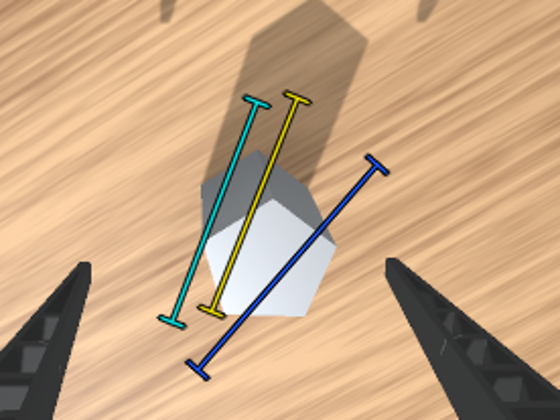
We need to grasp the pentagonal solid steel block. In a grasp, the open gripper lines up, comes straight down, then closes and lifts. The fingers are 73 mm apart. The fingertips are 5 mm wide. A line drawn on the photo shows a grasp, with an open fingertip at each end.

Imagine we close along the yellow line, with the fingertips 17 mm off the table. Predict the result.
It's held firmly, and lifts cleanly.
